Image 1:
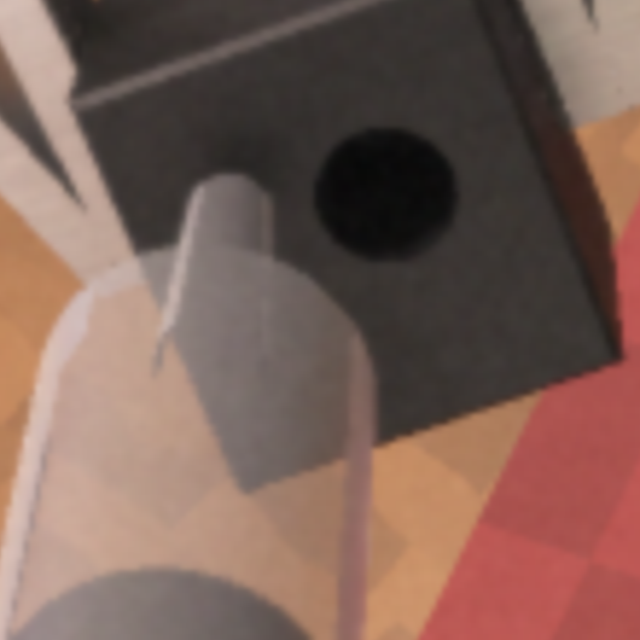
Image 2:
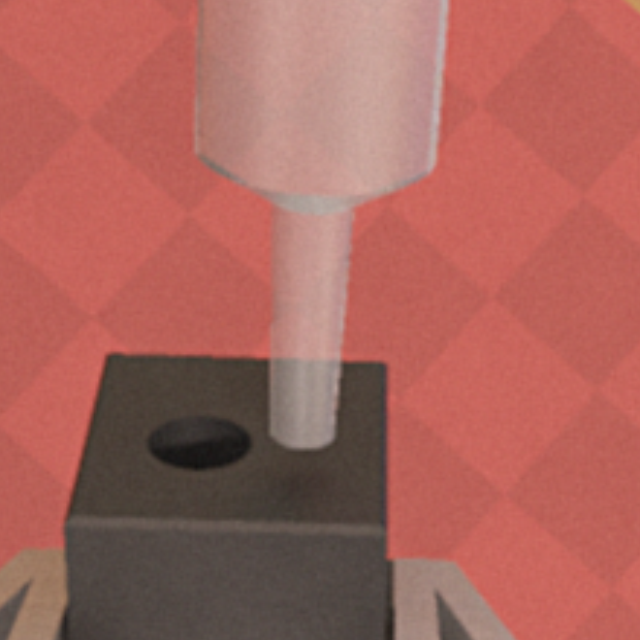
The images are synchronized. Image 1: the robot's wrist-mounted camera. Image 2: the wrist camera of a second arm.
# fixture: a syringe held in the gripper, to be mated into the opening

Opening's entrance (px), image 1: [386, 195]
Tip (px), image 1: [231, 213]
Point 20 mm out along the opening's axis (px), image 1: [378, 358]
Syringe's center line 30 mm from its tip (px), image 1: [190, 523]
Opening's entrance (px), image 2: [199, 442]
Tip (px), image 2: [301, 433]
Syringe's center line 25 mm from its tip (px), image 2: [320, 52]
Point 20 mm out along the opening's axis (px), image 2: [196, 159]
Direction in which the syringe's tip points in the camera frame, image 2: [-0.07, 0.89, 0.45]
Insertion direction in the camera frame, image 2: [-0.05, 0.86, 0.51]
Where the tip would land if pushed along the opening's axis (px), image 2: [301, 467]
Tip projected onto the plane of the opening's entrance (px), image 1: [233, 194]
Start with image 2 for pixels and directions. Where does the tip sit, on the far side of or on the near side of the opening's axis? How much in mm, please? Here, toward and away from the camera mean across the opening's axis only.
Near side, 3.0 mm
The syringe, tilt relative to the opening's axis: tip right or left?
Left
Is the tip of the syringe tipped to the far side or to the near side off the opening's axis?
Near side
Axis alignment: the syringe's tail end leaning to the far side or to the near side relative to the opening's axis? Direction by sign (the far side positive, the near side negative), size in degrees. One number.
3
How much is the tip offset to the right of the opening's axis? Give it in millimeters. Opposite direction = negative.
6.5
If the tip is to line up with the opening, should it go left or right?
Left
